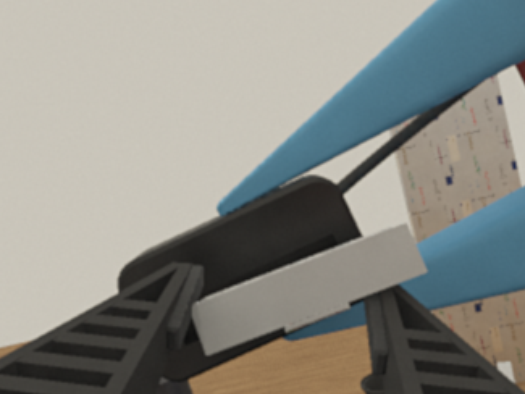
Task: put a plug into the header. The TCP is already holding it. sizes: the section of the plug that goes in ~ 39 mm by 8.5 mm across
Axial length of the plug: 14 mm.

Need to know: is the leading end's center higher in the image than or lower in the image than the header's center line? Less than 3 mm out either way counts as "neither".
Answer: Higher
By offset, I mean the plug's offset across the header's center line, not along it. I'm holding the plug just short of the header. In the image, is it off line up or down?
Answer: up
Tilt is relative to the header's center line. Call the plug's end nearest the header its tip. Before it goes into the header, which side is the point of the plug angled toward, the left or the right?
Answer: It's angled toward the right.
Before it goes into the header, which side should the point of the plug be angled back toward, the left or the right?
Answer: It should be angled back toward the left.
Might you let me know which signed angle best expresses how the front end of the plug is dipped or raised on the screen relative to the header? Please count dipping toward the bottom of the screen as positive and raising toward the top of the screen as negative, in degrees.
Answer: +8°
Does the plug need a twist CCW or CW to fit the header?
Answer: It needs a 4° twist CCW.
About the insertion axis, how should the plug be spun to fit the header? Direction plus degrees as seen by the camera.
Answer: CCW 4°
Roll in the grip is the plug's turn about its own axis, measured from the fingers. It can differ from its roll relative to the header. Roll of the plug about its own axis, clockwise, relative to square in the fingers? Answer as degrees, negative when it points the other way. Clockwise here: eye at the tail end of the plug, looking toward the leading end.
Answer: -26
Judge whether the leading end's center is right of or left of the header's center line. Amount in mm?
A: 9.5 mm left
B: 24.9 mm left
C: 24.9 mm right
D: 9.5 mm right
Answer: D
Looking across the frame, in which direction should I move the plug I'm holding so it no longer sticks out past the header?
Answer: To the left.
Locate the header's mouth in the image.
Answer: (258, 290)
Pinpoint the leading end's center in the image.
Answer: (305, 282)
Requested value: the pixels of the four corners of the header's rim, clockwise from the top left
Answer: (168, 308), (332, 233), (350, 271), (185, 346)
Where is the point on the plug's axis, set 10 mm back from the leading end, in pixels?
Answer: (305, 287)
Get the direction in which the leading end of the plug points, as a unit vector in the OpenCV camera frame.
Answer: [0.10, 0.11, 0.99]
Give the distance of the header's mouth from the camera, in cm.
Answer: 12.5 cm
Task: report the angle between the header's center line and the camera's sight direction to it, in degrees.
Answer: 13°
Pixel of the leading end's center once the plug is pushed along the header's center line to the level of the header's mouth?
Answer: (302, 271)
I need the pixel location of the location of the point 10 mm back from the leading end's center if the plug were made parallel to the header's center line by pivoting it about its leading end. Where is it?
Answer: (308, 295)
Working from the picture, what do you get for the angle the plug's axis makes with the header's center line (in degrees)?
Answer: 9°
